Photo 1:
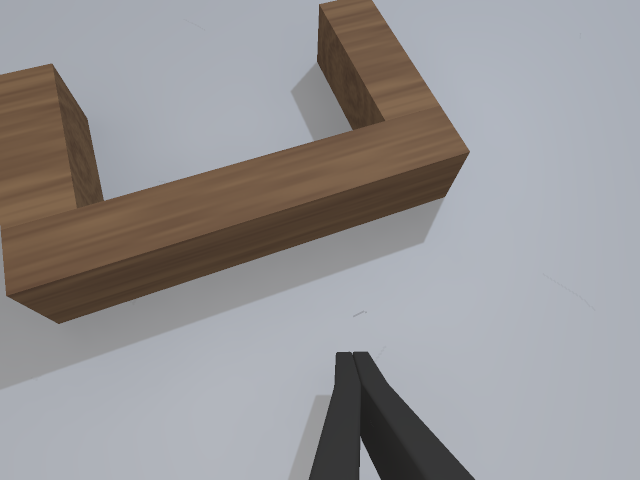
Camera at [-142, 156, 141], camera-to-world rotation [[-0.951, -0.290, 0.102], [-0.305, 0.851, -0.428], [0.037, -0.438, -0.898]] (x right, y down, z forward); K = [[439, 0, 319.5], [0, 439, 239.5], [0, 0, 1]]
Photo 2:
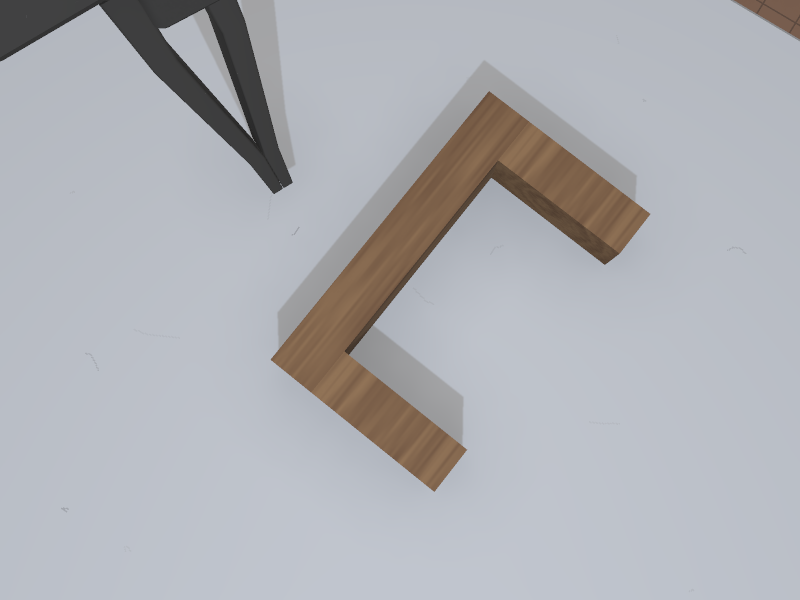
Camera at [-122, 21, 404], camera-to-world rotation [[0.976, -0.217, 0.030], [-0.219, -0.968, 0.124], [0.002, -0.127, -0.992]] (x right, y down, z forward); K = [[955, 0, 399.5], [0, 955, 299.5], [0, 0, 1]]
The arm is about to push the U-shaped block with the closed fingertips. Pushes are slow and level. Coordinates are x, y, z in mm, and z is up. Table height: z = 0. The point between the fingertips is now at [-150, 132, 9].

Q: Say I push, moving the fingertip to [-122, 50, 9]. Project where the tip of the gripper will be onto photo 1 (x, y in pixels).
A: [340, 138]

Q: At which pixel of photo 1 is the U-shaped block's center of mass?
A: [239, 165]

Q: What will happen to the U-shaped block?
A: It slides, and turns counterclockwise by about 25° (seen from above).
